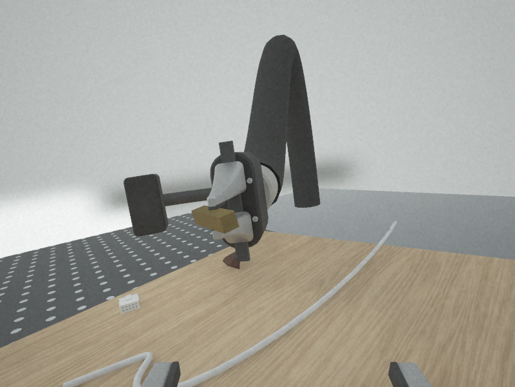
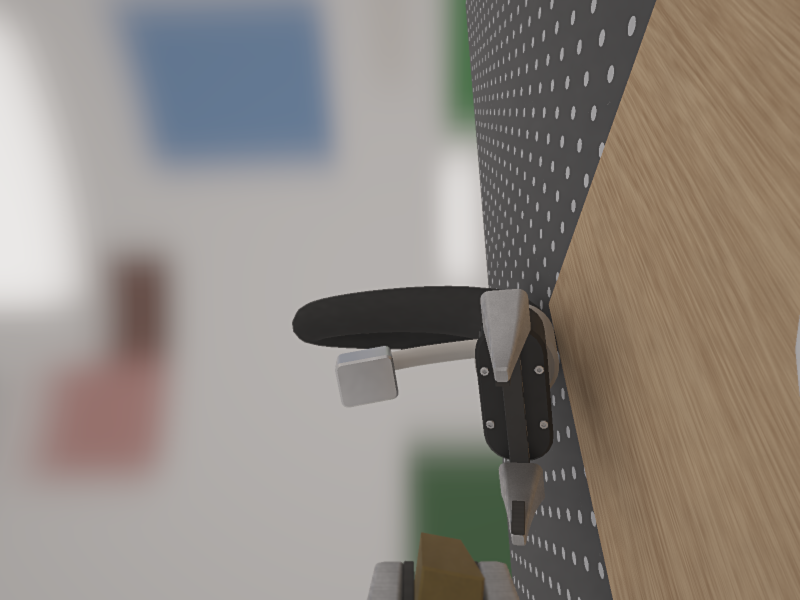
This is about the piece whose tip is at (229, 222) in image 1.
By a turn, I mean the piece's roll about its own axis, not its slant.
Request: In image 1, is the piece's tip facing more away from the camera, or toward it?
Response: Toward
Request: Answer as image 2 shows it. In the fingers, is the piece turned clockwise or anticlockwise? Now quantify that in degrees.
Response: Clockwise, 10 deg
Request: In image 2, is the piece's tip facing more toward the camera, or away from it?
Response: Away
